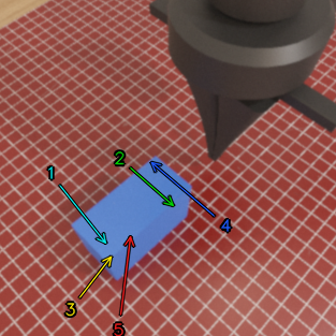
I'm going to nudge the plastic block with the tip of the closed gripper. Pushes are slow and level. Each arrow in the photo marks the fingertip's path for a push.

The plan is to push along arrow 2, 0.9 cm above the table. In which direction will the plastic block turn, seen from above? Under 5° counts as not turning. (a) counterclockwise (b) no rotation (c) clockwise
c
